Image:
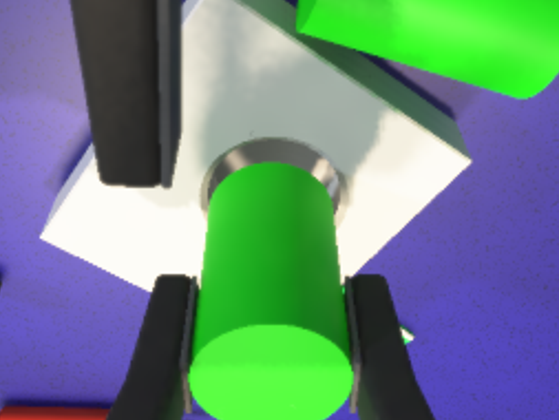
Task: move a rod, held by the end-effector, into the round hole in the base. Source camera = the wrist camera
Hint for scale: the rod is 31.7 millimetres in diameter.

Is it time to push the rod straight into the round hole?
Yes. It's lined up and straight, so guide it straight in.
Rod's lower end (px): [271, 214]
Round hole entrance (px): [274, 201]
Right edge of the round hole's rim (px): [340, 201]
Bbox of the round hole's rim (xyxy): [207, 143, 341, 252]
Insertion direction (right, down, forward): [0.00, -0.60, 0.80]
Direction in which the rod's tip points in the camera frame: [0.00, -0.60, 0.80]
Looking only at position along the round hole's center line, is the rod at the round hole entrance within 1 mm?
No
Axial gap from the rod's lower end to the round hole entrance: 5 mm
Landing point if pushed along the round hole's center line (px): [271, 204]
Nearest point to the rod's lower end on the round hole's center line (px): [274, 211]
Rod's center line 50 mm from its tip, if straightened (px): [270, 366]
